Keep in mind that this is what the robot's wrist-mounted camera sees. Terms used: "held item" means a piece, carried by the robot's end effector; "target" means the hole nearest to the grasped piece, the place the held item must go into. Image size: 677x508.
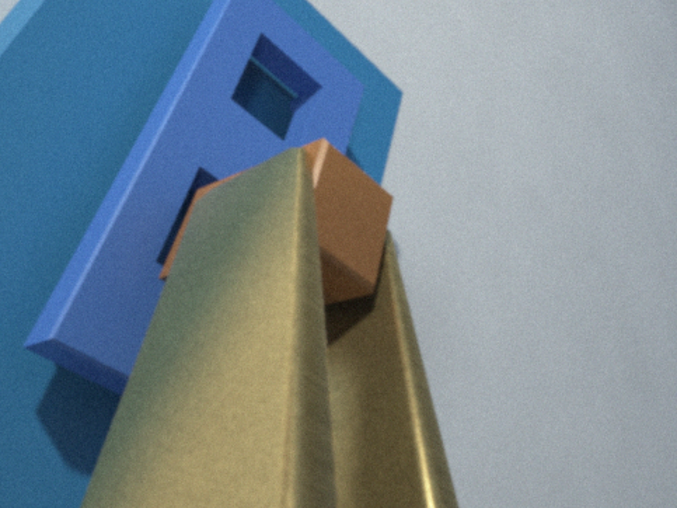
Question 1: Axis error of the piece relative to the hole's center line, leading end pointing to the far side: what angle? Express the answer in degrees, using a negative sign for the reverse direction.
0
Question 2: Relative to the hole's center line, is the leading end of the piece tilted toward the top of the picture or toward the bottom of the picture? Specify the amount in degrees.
0°
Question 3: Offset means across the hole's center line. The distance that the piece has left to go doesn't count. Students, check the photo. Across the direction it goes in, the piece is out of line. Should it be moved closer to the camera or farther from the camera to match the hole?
Farther
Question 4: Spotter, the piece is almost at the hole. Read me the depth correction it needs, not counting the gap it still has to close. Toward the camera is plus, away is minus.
-4.0 mm
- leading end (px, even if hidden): (214, 257)
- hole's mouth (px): (221, 239)
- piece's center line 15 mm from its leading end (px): (285, 234)
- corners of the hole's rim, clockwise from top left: (199, 165), (276, 221), (243, 315), (155, 261)
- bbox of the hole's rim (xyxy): [155, 165, 276, 315]
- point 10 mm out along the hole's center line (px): (264, 224)
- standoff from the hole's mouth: 2.5 mm
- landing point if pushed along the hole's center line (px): (204, 261)
